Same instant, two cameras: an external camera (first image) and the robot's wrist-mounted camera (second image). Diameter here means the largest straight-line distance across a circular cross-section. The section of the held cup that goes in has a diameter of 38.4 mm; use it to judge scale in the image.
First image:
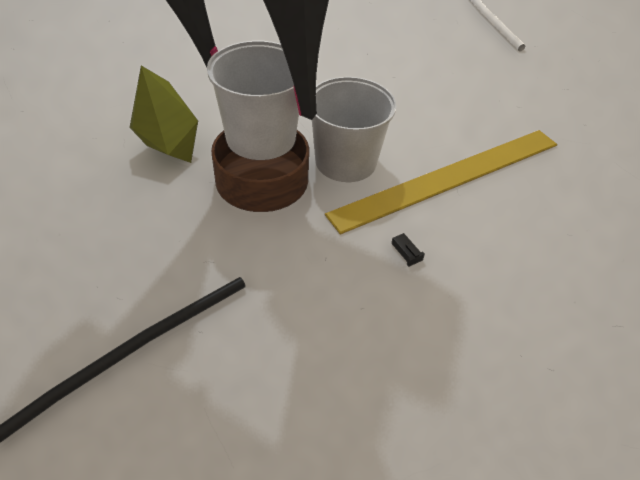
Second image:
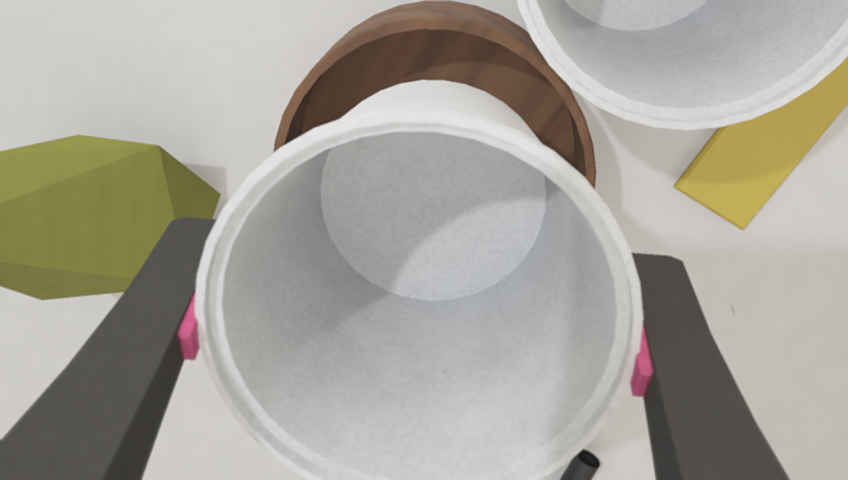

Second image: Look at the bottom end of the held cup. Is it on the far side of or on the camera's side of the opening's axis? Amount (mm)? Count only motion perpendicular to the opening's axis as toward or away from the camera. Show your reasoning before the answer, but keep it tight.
The second image: leading end at (432,197), opening at (432,184)
The first image: leading end at (261,137), opening at (260,148)
Let g be the gap along the axis, d the offset away from the second image's camera, and s the offset to the right in the second image
s ≈ 0.3 mm
In the second image it looks 2.1 mm out along the axis: 0.33 g + 0.95 d = 2.1
In the first image it looks 6.2 mm out along the axis: 0.77 g - 0.48 d - 0.42 s = 6.2
Solving: g = 7.9 mm, d = -0.5 mm
=> camera's side, 0.5 mm
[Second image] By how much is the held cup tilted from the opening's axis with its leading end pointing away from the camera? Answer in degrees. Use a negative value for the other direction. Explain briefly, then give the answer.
If it were straight, the held cup would be seen about 20° from end-on
It's seen about 20° from end-on
Its rear end leans 20 - 20 = 0°
=> 0
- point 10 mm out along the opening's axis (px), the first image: (260,134)
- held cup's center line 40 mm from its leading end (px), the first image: (258,74)
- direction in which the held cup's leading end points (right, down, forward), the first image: [-0.05, 0.66, 0.75]
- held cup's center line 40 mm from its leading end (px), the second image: (418,313)
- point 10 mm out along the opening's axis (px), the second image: (430,204)
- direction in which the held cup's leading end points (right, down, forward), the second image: [0.04, -0.39, 0.92]
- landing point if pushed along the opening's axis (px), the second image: (434,182)
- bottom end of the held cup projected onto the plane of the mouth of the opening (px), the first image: (261,148)
